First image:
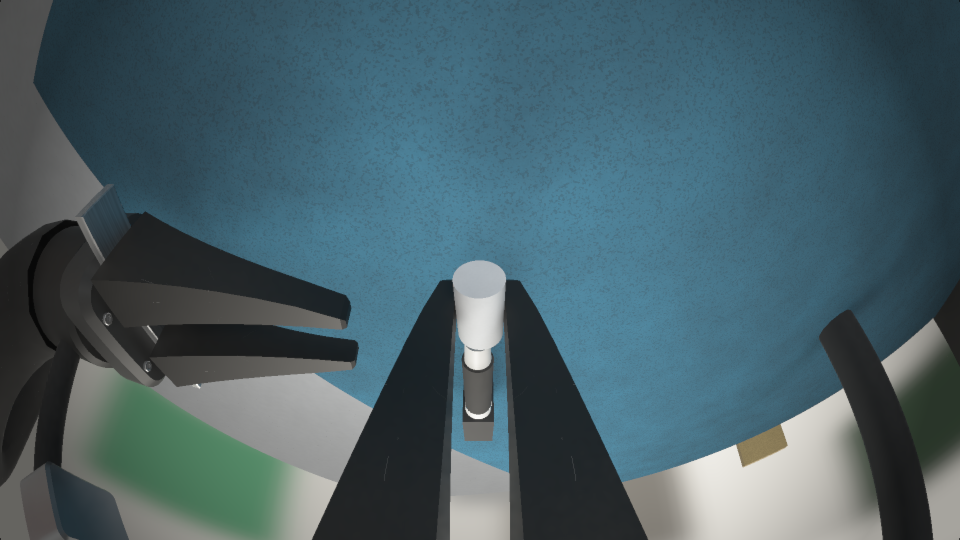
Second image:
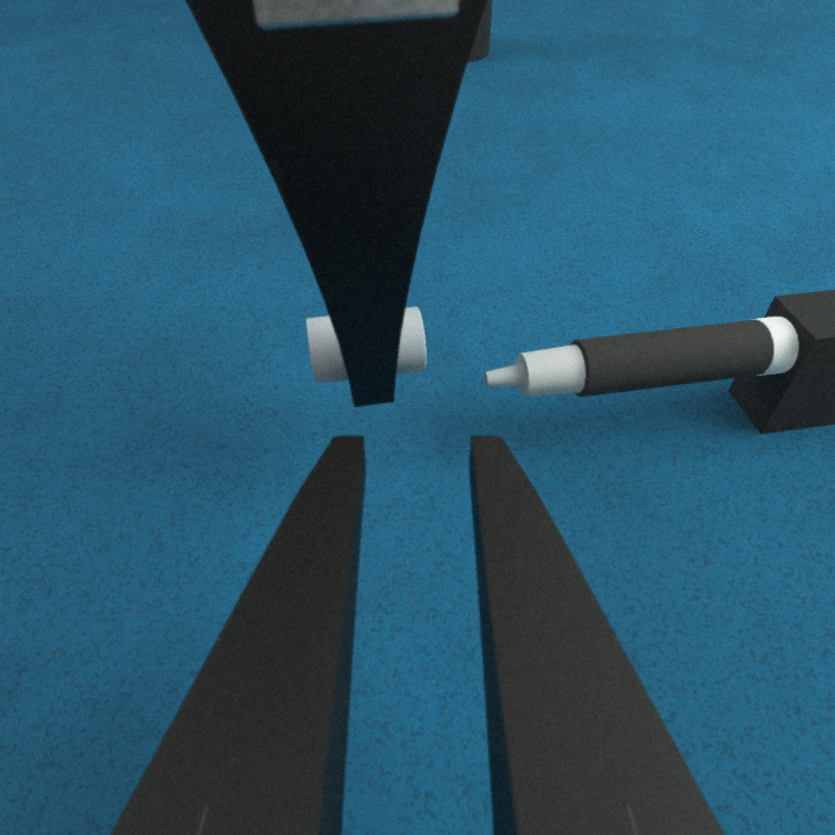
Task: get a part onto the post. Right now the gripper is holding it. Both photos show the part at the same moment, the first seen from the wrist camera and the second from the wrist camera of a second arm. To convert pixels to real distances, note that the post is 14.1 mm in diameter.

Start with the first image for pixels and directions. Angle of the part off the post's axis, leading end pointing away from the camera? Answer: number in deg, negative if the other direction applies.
0.5

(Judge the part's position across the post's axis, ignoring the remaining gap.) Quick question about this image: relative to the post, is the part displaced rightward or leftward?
It's displaced rightward.

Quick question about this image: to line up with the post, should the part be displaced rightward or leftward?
It should be displaced leftward.

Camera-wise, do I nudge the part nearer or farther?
farther

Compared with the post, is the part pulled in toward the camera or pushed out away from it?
Pulled in
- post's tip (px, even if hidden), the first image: [477, 327]
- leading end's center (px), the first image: [480, 331]
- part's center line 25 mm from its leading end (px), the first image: [479, 287]
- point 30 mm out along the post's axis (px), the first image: [477, 281]
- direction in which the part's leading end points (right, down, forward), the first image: [0.02, 0.72, 0.69]
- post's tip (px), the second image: [485, 379]
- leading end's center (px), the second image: [420, 338]
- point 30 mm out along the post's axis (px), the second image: [382, 391]
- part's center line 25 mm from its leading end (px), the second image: [326, 349]
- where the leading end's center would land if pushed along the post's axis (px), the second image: [489, 331]
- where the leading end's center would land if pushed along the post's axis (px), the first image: [480, 357]
